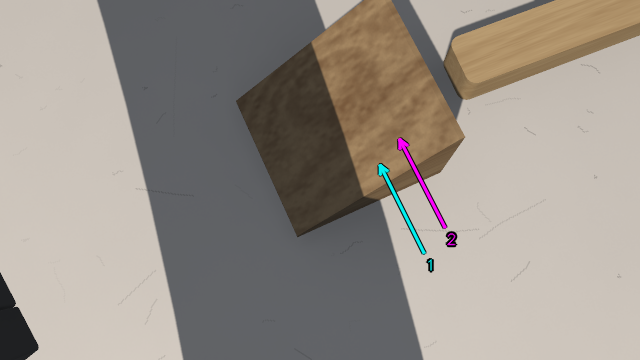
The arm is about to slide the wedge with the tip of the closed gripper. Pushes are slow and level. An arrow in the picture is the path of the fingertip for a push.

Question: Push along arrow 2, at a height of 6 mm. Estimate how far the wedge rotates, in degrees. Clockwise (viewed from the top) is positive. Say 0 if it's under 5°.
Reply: -9

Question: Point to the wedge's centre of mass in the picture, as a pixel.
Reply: (359, 115)
